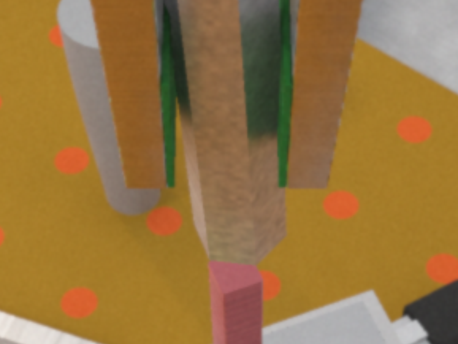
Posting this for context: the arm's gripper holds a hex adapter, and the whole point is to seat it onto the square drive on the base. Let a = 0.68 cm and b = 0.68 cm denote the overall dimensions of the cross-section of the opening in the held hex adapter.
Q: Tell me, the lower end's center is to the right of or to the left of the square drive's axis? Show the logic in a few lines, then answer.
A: Lower end at (240, 231), square drive at (235, 271)
Gap along the axis ≈ 11.7 mm
Pushed straight on, it lands at (241, 280)
Its miss has a component of 5.7 px to the right
Scale that way ≈ 6.83 px/mm
Offset = 5.7 / 6.83 = 0.8 mm
Answer: right
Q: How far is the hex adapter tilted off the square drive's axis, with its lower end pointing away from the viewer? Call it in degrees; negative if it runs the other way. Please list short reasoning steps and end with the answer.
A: If it were straight, the hex adapter would be seen about 38° from end-on
It's seen about 37° from end-on
Its top leans 38 - 37 = 1° toward the viewer, so its lower end points away from the viewer
Answer: 1
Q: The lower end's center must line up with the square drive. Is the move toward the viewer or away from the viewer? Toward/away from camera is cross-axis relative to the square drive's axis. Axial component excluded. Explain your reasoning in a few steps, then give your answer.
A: Lower end at (240, 231), square drive at (235, 271)
Gap along the axis ≈ 11.7 mm
Pushed straight on, it lands at (241, 280)
Its miss has a component of 9.9 px toward the viewer
Scale that way ≈ 5.59 px/mm
Offset = 9.9 / 5.59 = 1.8 mm
Answer: away
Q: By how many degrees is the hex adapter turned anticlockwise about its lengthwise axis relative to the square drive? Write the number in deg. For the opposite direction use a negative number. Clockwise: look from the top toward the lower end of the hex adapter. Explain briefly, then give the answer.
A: Across its lower end, its midline runs from (202, 243) to (278, 218)
Matched to the square drive, that would run from (202, 244) to (277, 217)
So it's rolled about 2° clockwise
Answer: -2
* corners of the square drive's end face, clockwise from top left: (207, 261), (247, 248), (263, 280), (223, 294)
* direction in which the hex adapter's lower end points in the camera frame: [0.06, 0.45, 0.89]
